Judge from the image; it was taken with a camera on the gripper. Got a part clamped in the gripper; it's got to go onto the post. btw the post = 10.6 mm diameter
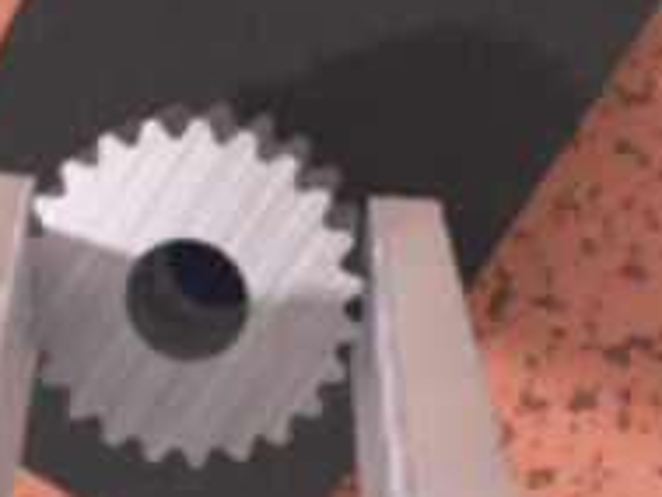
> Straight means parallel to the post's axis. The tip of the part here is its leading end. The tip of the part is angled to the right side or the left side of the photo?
It is angled to the left side.

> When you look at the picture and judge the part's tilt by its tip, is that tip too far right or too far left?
The tip is too far left.
